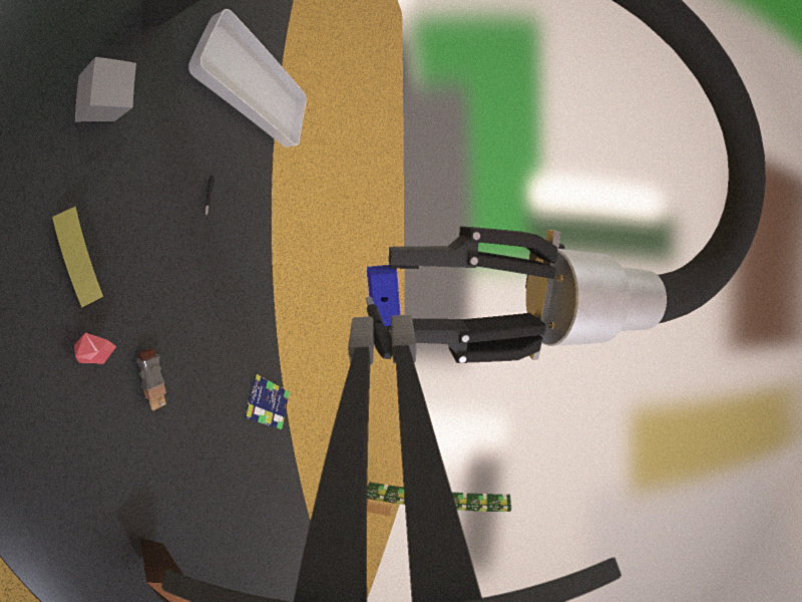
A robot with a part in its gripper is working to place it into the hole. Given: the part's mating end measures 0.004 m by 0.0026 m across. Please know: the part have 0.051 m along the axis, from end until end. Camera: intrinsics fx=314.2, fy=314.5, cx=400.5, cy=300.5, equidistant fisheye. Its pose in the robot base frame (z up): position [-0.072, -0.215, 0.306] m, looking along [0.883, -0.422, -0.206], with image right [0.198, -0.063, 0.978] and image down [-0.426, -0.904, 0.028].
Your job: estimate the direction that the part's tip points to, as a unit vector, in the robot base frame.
[0.90, 0.08, -0.42]

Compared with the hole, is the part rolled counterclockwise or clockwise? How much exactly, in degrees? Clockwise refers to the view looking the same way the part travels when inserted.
Hard to tell from this view: probably between 29° clockwise and 8° counterclockwise. A closer look or another angle would help.

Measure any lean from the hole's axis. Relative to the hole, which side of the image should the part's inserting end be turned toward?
Right

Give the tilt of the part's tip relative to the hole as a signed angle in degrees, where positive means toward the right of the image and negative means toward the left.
-9°

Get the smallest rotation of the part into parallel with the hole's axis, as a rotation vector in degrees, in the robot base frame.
[-5, -8, -11]

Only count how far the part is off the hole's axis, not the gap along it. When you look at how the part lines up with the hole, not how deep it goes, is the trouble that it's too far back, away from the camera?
No

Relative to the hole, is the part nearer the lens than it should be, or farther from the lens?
Nearer

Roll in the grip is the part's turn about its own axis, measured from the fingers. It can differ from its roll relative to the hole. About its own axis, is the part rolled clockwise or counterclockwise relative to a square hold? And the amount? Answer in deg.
Hard to tell from this view: somewhere between 46° clockwise and 9° clockwise. I'd look again from closer, or from another side.

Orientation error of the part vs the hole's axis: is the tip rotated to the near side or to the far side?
near side

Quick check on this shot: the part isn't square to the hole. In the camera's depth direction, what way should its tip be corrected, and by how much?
Away from the camera, 12°

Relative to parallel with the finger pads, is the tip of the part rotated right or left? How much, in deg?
11° left

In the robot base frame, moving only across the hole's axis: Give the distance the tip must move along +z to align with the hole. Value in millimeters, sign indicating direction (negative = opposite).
8
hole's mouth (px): (384, 299)
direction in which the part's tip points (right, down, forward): [-0.24, -0.47, 0.85]
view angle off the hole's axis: 17°
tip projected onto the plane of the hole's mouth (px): (369, 293)
